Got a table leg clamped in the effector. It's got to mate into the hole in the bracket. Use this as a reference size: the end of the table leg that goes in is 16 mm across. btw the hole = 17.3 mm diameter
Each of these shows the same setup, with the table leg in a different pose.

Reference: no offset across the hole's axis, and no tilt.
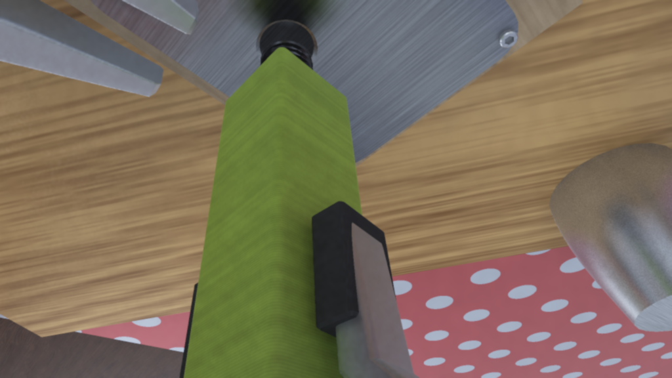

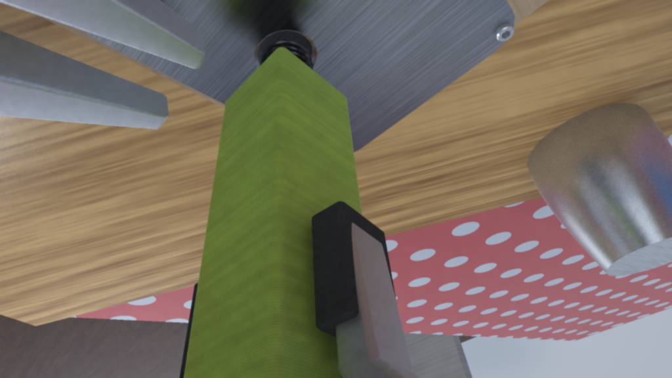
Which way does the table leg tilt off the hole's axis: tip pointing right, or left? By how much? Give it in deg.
5.8 degrees right
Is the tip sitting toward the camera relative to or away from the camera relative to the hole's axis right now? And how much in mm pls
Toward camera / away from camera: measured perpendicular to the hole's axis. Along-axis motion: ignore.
0.0 mm
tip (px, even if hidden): [286, 62]

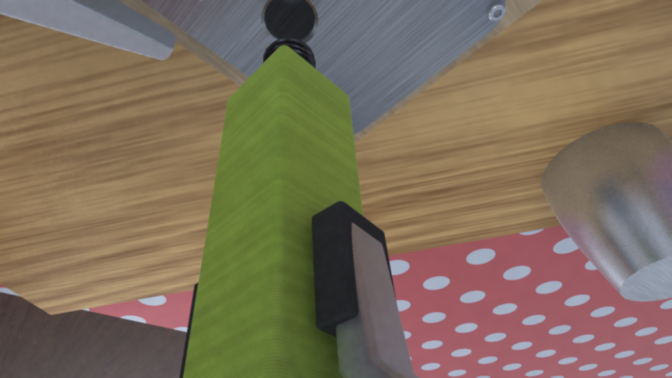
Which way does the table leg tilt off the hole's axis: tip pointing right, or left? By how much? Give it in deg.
0.4 degrees right
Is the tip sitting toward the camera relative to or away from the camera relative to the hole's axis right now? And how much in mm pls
0.2 mm away
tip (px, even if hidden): [289, 60]

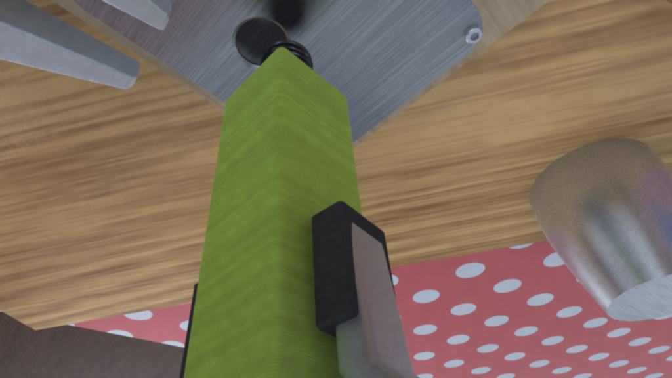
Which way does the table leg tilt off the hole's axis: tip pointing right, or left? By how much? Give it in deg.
0.0 degrees
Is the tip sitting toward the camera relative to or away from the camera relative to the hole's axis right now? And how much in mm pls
3.6 mm toward
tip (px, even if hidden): [286, 62]

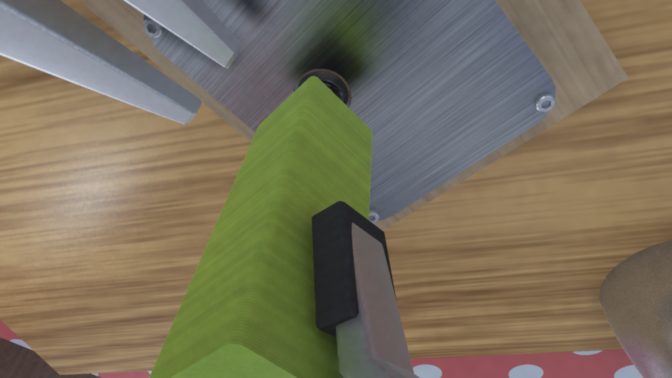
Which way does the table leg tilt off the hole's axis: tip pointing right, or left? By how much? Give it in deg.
0.0 degrees
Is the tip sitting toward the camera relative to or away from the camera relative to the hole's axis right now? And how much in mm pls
0.2 mm toward
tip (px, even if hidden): [322, 99]

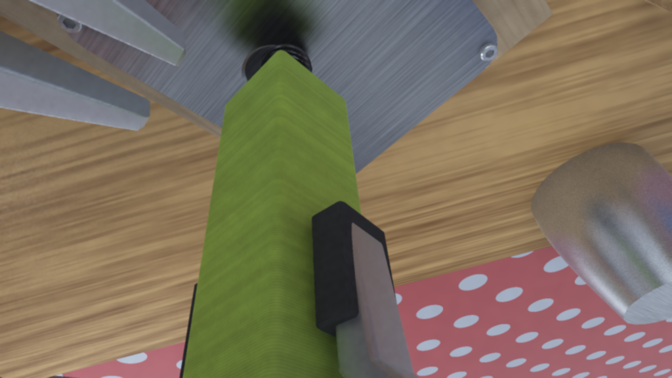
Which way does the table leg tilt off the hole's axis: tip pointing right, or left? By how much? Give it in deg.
5.2 degrees right
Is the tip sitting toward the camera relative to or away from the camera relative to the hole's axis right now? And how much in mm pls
3.2 mm toward
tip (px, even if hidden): [286, 66]

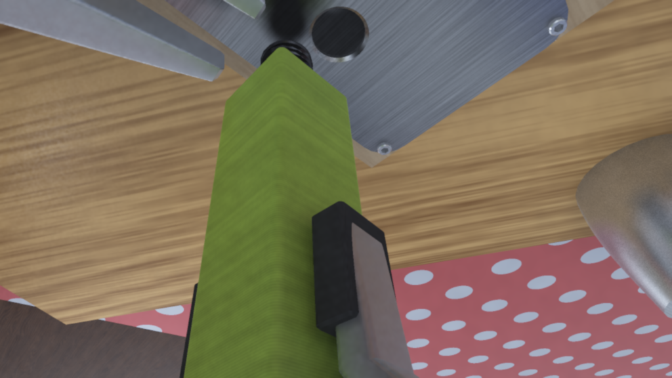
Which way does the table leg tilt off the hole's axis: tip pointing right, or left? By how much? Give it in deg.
0.3 degrees left
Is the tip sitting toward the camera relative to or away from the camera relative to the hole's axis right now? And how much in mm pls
1.5 mm away
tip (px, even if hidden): [286, 62]

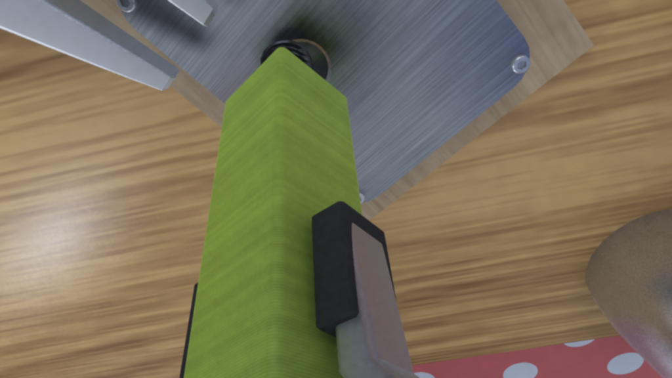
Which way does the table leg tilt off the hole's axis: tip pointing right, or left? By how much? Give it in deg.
8.1 degrees left
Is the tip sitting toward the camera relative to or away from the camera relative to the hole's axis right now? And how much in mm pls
3.5 mm toward
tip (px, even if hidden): [286, 62]
